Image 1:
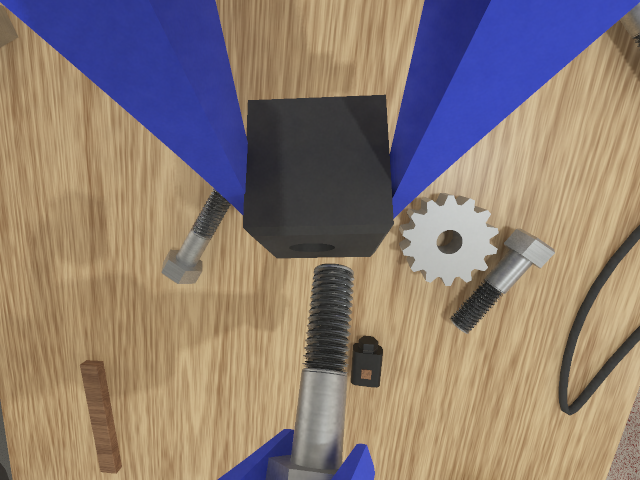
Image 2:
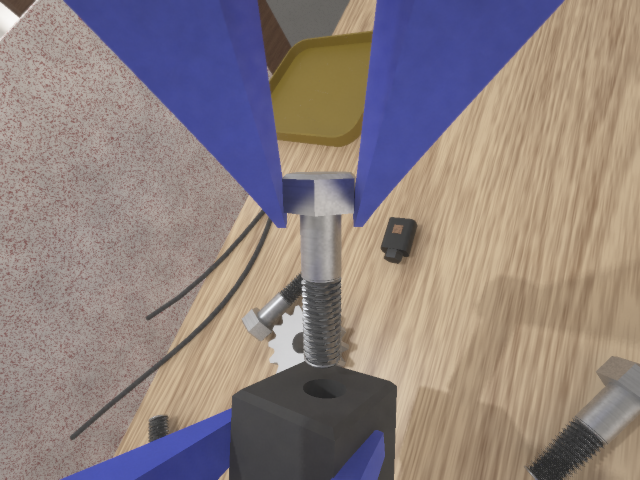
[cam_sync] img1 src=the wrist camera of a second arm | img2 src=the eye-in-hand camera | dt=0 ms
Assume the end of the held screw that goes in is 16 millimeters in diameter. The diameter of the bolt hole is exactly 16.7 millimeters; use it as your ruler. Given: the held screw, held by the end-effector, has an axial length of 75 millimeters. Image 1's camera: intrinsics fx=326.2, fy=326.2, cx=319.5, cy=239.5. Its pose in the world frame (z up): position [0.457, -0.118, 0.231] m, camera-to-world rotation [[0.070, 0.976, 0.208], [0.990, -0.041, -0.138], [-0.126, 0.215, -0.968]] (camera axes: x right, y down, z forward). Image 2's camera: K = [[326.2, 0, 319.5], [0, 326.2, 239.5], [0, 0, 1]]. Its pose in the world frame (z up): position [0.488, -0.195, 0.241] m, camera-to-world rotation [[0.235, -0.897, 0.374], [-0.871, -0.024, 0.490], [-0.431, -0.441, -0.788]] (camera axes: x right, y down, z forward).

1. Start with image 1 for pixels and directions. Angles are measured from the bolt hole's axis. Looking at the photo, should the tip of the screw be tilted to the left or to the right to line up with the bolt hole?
To the left.

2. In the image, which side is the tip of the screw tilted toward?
Right

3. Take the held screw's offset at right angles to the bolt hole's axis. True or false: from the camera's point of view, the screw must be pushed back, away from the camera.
False

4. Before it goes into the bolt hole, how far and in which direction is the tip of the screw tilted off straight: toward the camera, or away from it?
13.6° away from the camera

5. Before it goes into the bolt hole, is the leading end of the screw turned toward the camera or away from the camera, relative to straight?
away
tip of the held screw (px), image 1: x=334, y=270
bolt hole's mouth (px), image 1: x=312, y=247
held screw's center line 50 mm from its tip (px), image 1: x=320, y=418
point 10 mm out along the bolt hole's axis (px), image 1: x=312, y=275
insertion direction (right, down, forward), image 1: [-0.01, -0.98, 0.21]
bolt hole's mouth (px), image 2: x=324, y=388
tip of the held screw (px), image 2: x=322, y=357
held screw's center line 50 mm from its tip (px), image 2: x=320, y=241
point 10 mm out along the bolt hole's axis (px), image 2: x=325, y=361
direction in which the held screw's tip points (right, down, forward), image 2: [0.01, 0.97, 0.24]
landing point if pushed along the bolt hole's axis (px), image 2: x=321, y=375
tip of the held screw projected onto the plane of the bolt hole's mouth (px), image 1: x=333, y=252
